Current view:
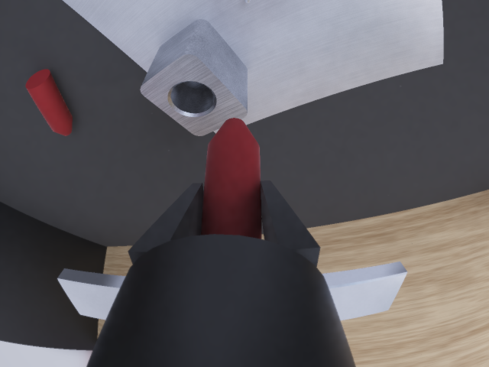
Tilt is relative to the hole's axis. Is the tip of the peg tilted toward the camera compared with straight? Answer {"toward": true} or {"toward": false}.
{"toward": true}
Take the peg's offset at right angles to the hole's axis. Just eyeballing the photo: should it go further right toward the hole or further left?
It should go further left.
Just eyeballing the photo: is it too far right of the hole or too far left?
It's too far right.
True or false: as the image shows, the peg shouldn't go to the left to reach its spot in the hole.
False
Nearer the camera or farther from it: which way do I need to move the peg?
Farther from it.
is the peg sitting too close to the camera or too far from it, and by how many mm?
too close to the camera, 10.4 mm
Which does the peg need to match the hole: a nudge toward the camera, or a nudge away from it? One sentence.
It needs a nudge away from the camera.
